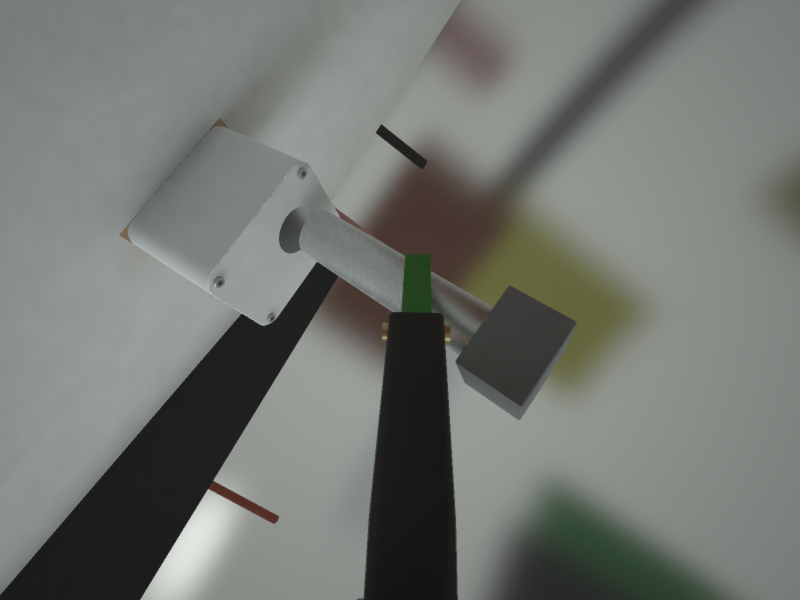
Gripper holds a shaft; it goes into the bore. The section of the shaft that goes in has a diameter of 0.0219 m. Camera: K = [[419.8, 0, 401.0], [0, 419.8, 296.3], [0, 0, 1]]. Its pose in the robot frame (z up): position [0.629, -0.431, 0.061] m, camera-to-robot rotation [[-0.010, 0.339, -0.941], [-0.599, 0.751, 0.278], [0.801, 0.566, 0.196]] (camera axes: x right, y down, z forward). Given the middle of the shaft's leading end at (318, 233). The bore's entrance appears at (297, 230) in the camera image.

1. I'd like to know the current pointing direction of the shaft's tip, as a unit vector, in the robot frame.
[-0.55, 0.21, -0.81]

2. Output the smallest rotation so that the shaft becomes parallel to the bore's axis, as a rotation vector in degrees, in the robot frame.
[2, -5, -3]

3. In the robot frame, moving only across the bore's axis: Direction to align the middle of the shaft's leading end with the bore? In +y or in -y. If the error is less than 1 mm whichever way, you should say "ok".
+y

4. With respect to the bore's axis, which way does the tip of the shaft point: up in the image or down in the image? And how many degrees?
3.9 degrees up

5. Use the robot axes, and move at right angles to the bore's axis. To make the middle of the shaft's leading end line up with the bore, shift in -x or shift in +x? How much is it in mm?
3.5 mm +x

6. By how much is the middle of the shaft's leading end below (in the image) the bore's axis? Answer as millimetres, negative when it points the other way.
-2.8

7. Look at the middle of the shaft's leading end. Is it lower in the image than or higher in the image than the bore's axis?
higher

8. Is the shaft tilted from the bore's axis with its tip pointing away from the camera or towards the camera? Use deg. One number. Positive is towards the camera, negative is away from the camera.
-4.6

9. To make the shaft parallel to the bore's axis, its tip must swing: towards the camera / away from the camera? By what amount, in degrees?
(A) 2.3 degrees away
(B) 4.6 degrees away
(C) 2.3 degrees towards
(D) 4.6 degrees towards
D

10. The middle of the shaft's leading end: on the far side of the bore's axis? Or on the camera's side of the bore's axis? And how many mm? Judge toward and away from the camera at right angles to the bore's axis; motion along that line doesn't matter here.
3.2 mm to the far side
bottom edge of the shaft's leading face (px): (306, 254)
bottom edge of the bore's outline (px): (286, 252)
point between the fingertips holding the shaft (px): (417, 288)
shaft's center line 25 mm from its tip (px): (358, 258)
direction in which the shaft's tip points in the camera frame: [-0.77, -0.49, 0.41]
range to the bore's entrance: 19.7 cm
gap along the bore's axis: 8.1 mm
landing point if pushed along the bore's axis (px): (304, 226)
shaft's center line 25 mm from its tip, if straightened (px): (362, 255)
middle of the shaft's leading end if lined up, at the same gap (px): (311, 237)
